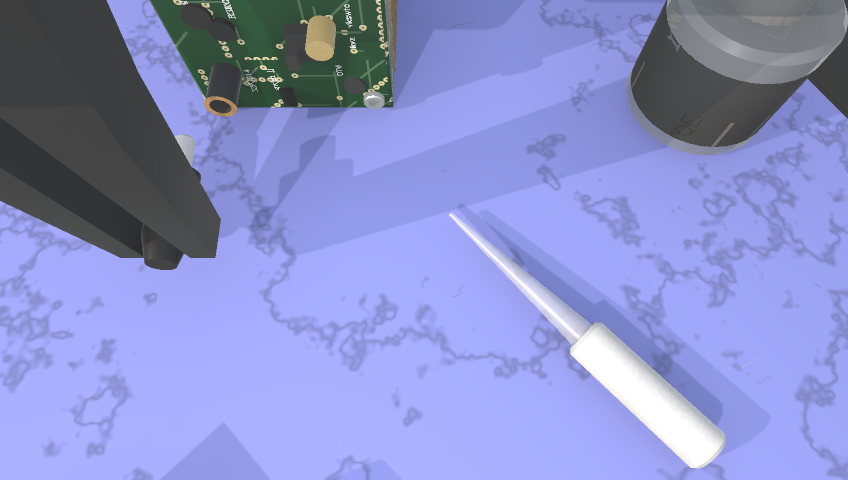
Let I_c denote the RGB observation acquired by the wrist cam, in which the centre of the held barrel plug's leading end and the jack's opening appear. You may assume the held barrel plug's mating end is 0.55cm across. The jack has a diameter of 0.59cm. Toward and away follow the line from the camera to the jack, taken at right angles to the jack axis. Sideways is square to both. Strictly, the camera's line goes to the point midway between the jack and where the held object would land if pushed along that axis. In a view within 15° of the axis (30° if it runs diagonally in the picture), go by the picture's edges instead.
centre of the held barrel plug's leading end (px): [185, 138]
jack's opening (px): [220, 106]
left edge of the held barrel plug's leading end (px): [177, 136]
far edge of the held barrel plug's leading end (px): [184, 142]
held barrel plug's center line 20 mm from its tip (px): [172, 204]
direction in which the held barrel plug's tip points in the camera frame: [-0.02, -0.91, 0.42]
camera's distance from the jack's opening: 16.7 cm
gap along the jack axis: 12.0 mm
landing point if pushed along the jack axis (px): [192, 102]
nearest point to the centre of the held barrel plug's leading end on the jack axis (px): [213, 142]
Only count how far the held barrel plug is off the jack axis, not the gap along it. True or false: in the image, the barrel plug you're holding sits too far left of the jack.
True
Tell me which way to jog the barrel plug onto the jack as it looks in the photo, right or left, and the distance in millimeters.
Right, 7.1 millimeters
